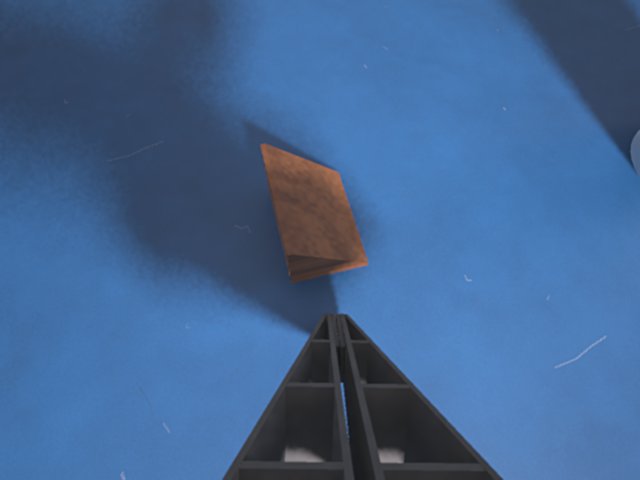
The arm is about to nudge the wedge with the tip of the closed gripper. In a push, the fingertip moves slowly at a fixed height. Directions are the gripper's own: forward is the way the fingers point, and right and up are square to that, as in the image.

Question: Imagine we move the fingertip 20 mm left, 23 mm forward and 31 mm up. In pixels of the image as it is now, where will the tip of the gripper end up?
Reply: (289, 240)

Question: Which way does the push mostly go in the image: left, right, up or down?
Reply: up

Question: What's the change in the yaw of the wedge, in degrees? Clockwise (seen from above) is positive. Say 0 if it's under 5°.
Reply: 23

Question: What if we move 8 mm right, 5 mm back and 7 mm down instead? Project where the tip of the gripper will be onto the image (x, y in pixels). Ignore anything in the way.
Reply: (354, 352)
